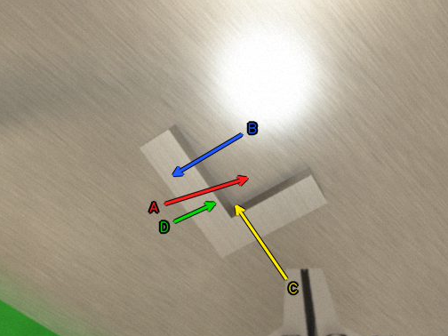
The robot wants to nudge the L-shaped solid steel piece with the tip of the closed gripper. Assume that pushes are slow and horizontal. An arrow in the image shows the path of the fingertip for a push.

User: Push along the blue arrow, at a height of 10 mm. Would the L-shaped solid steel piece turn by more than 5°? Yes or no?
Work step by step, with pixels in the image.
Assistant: The push goes from (241, 134) to (174, 174).
In the image, it goes mostly left.
The center of mass is at (231, 198).
The push's line passes above the center of mass.
Pushing left, above the center of mass, turns it counterclockwise.
Answer: Yes
